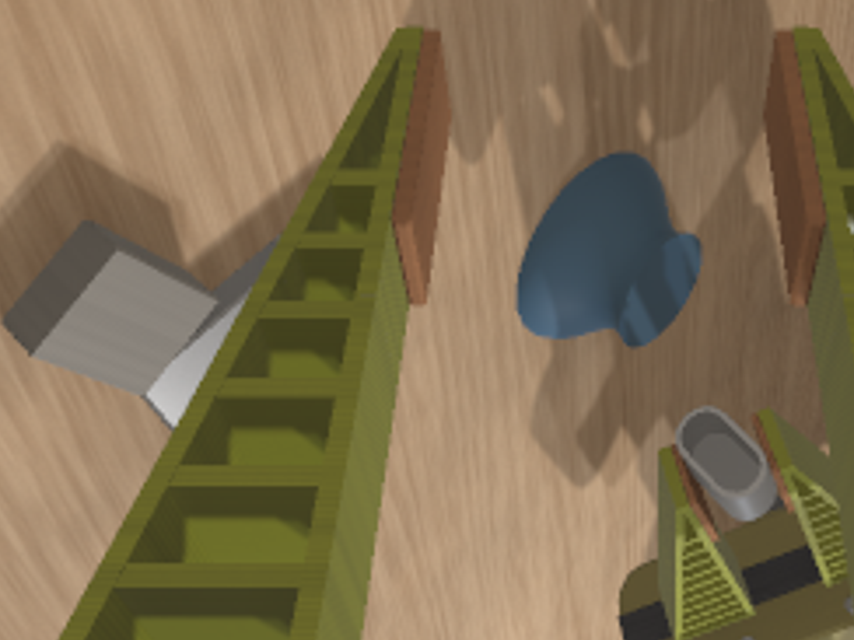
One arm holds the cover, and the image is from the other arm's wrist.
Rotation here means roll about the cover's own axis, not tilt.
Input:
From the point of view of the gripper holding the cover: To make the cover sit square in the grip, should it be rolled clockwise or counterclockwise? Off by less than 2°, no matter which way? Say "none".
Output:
counterclockwise
